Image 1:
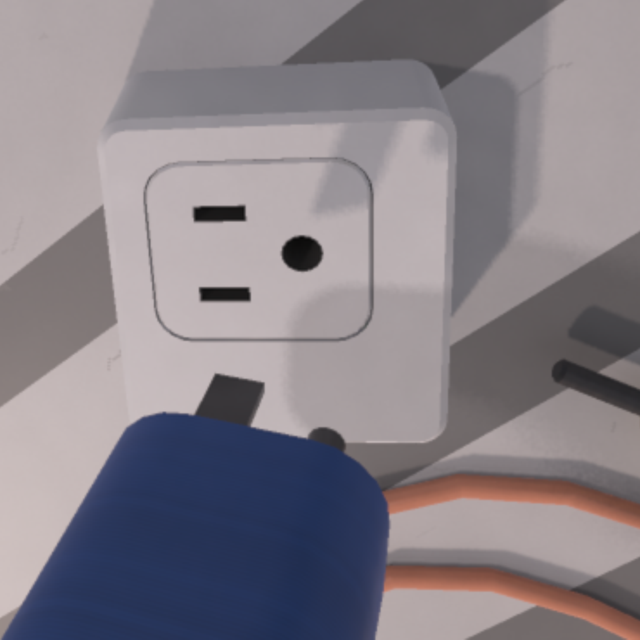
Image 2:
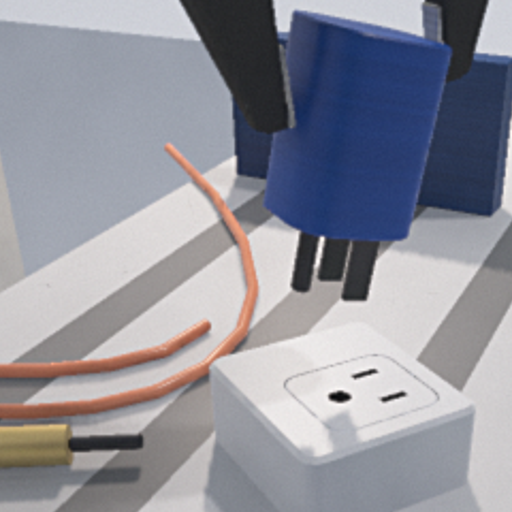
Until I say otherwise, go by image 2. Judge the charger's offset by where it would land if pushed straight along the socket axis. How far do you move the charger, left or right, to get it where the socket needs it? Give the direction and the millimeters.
9 mm right

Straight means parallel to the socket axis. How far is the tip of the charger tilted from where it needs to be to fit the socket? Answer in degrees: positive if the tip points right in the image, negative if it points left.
-11°

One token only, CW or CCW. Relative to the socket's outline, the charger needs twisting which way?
CCW

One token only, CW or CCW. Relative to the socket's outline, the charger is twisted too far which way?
CW

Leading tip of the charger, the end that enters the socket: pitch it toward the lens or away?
Away

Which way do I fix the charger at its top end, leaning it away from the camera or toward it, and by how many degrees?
Toward the camera, 6°

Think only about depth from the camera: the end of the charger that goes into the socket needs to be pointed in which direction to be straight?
Away from the camera

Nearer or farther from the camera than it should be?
farther
